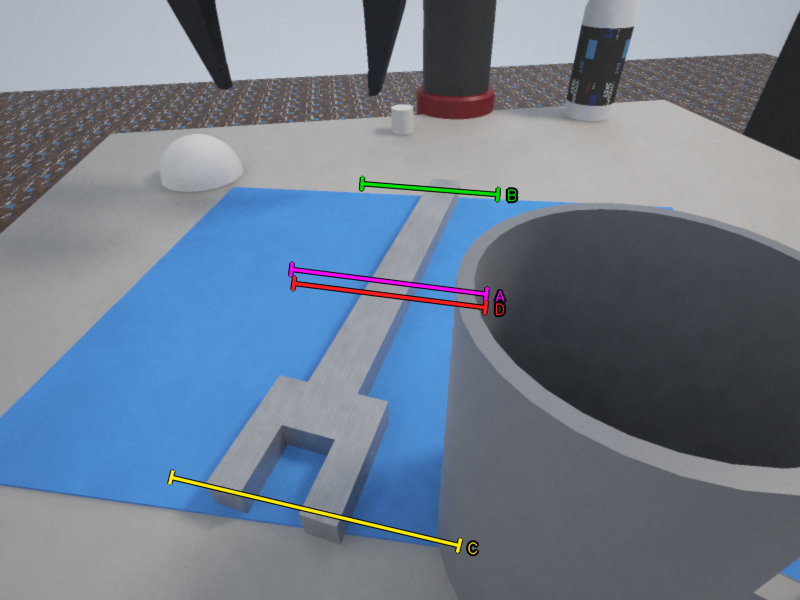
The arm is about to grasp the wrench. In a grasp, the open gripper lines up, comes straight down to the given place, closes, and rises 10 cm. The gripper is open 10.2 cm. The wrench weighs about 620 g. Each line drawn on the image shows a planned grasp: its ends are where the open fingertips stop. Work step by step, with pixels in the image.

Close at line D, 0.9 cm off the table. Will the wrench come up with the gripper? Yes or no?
Open fingertips: (293, 283) and (485, 307)
Way in: clear.
The fingers overlap it by 0.4 cm from their tips.
Width at the pads: 2.1 cm
Once gripped, the pads press on it about 5° from head-on.
Weight: about 620 g
Center of mass: (386, 298), 0.0 cm horizontally from the middle of where it's gripped
The pads can hold that.
Answer: Yes
